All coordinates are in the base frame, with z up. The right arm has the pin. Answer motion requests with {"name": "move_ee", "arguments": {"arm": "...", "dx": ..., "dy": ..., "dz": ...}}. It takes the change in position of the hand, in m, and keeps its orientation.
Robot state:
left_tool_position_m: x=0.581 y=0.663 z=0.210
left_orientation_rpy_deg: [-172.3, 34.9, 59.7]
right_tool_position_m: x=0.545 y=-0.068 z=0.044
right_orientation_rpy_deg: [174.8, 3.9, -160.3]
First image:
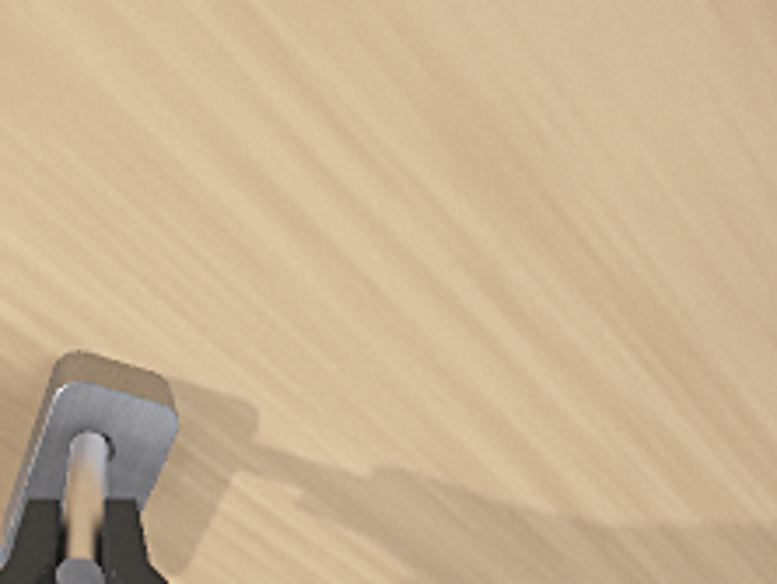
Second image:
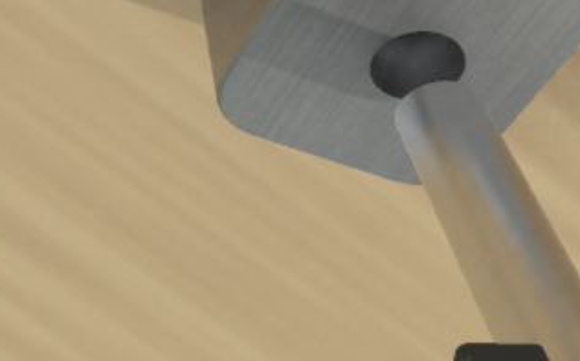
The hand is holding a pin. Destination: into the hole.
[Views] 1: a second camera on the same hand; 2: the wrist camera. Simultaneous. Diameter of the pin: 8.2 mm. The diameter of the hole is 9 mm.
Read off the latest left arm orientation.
[-172.3, 34.9, 59.7]

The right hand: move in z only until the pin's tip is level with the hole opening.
{"name": "move_ee", "arguments": {"arm": "right", "dx": 0.000, "dy": 0.000, "dz": -0.004}}
